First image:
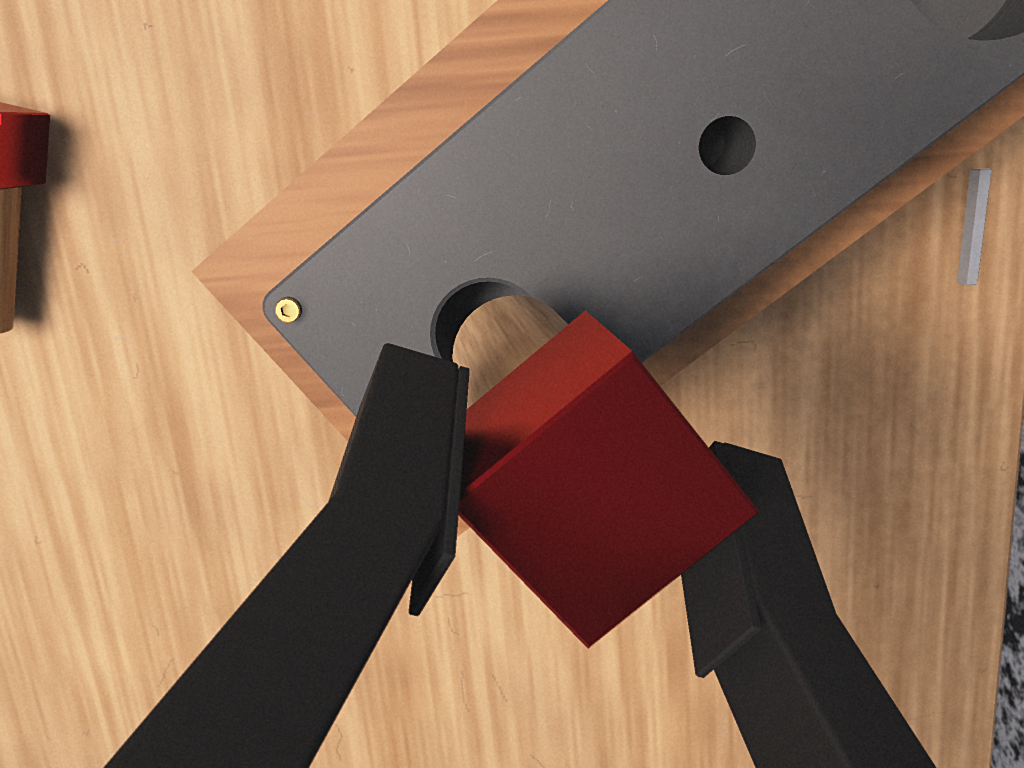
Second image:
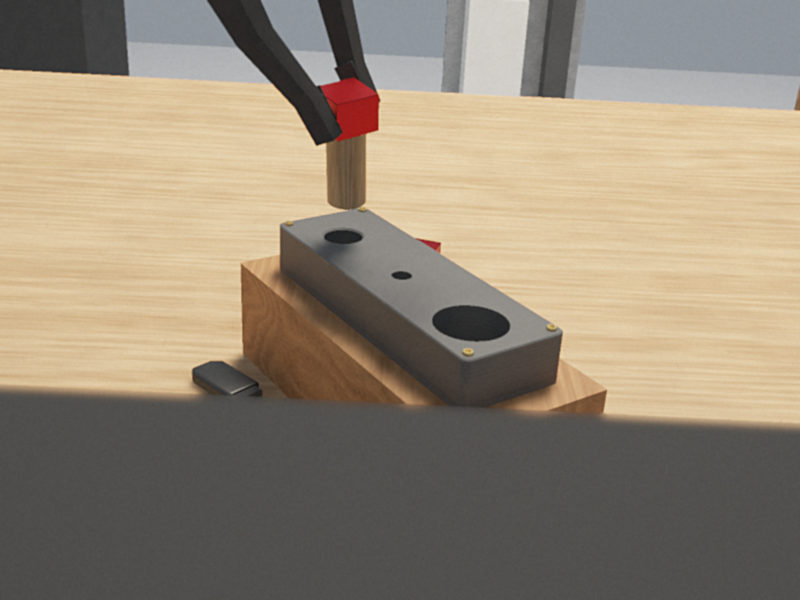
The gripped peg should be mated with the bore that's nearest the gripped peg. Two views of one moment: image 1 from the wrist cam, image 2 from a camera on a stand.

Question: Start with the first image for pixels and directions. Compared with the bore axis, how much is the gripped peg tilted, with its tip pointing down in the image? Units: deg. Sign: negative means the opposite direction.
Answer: 0
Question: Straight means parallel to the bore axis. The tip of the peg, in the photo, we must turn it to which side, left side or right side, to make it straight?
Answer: right
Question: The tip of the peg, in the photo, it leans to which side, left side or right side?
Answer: left
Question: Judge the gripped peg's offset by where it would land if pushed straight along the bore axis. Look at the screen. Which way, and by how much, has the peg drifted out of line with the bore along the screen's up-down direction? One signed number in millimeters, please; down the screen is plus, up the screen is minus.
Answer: -2 mm
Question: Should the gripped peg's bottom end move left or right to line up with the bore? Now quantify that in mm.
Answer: left, 5 mm
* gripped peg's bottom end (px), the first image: [513, 355]
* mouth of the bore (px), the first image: [488, 335]
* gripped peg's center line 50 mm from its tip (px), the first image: [575, 455]
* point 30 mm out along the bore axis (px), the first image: [483, 374]
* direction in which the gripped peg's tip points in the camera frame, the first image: [-0.16, -0.29, 0.94]
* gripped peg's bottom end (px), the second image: [346, 199]
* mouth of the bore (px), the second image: [343, 235]
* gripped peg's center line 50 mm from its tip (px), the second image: [345, 119]
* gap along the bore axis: 25 mm
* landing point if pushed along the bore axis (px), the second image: [345, 239]
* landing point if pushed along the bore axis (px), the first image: [513, 325]
